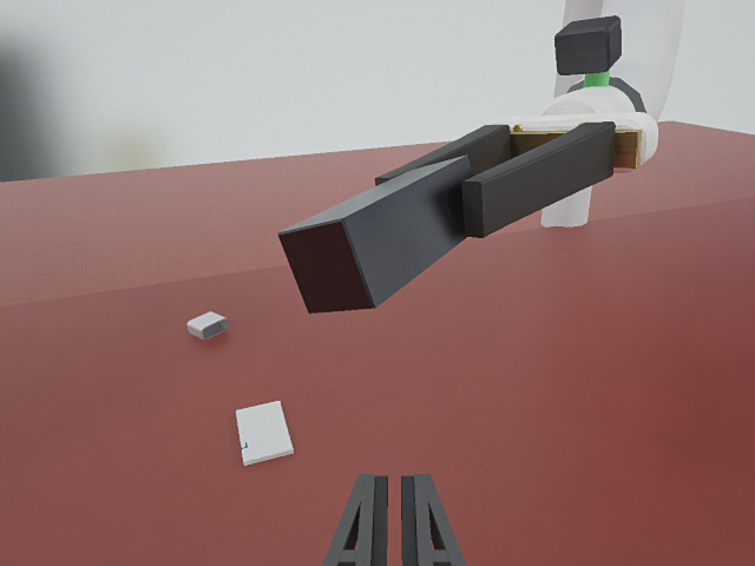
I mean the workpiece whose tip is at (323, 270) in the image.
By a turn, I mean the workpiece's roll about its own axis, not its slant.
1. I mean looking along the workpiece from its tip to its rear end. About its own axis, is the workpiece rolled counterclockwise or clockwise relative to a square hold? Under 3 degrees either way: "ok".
counterclockwise
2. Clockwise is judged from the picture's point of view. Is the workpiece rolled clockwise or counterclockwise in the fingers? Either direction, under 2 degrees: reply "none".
counterclockwise
